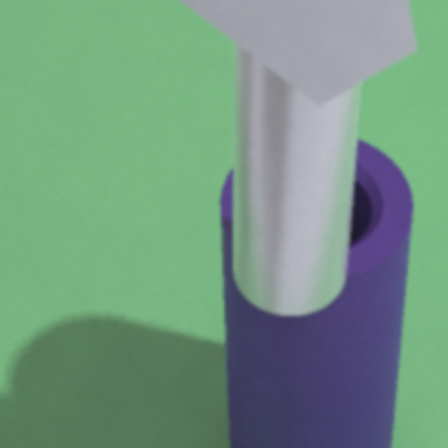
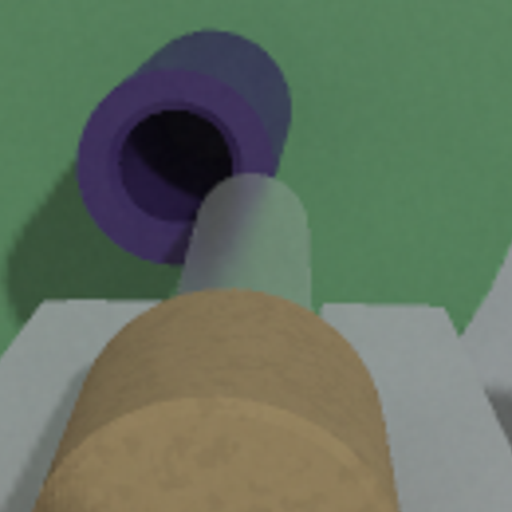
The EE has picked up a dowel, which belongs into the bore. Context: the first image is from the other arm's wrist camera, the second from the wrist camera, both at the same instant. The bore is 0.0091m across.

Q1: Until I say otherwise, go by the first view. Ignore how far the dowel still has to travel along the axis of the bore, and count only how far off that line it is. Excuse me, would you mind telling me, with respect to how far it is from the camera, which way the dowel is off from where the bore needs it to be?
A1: Too near the camera
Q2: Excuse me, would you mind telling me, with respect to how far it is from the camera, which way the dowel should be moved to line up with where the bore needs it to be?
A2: Farther from the camera
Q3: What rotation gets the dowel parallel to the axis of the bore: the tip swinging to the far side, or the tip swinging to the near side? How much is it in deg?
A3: 2° to the near side
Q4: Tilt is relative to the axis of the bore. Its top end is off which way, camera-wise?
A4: Toward the camera.
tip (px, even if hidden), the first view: (290,272)
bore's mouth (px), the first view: (316,203)
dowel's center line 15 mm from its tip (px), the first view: (294,151)
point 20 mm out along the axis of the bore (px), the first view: (321,25)
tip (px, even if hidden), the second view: (252,227)
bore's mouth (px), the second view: (174,167)
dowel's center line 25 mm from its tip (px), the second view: (244,303)
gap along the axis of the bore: 0.3 mm
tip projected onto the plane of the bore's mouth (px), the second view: (252,226)
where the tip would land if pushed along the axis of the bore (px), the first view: (290,275)
